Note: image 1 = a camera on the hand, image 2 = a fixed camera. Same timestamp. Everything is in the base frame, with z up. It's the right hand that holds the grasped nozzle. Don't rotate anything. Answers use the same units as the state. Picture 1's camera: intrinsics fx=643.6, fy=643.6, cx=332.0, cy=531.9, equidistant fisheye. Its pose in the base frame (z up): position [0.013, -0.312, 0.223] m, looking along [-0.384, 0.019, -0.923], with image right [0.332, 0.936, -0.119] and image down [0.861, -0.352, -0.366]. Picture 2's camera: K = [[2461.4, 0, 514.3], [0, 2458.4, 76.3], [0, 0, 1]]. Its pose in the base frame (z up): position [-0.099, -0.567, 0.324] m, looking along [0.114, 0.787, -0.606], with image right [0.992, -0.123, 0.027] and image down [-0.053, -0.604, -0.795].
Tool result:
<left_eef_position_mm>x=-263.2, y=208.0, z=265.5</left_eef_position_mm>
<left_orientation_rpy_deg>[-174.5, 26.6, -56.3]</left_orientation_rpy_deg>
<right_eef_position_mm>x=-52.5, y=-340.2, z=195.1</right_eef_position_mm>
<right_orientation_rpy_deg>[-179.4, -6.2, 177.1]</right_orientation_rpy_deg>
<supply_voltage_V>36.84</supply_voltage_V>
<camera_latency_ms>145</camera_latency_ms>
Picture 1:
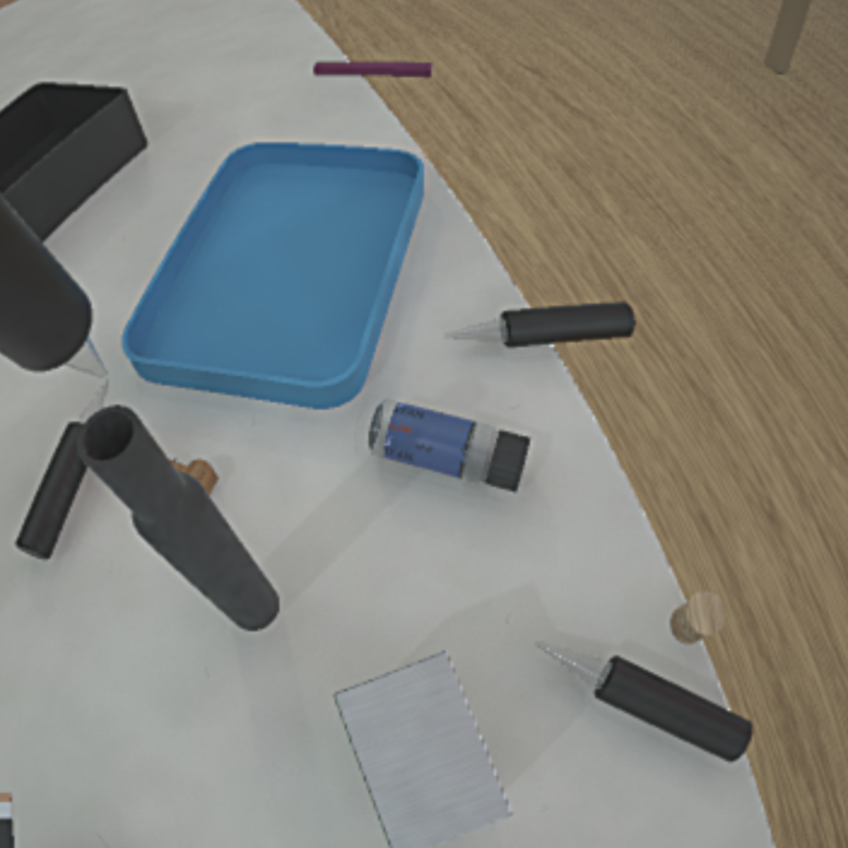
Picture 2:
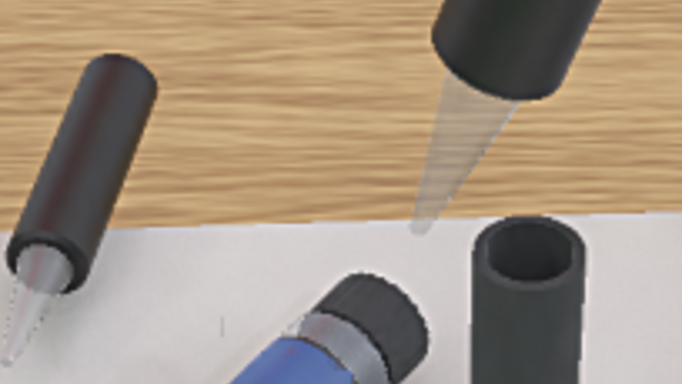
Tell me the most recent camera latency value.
145 ms
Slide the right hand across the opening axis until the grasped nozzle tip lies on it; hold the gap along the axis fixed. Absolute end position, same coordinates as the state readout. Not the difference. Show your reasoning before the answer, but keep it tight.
Now at x=-52.5, y=-340.2, z=195.1
Move by x=13.6, y=-2.1, z=0.0
x: -52.5 + 13.6 = -38.9
y: -340.2 - 2.1 = -342.3
z: 195.1 + 0.0 = 195.1
Answer: x=-38.9, y=-342.3, z=195.1
